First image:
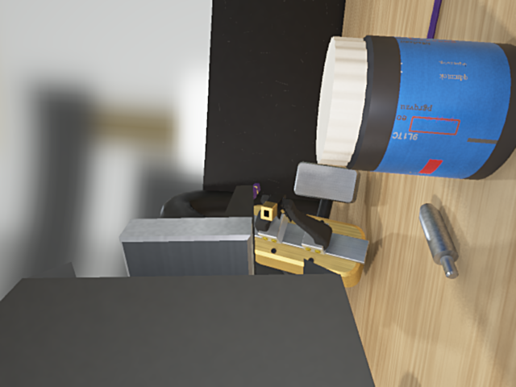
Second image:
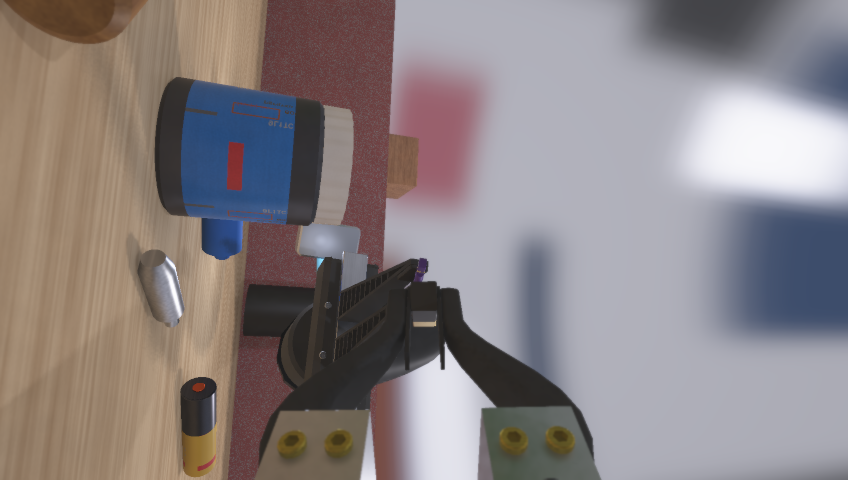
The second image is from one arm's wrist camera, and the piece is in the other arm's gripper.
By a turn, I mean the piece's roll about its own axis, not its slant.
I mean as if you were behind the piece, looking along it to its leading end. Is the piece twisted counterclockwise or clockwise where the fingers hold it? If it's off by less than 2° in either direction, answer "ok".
counterclockwise
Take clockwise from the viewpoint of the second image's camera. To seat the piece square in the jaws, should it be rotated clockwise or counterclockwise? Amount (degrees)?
counterclockwise, 7.6°
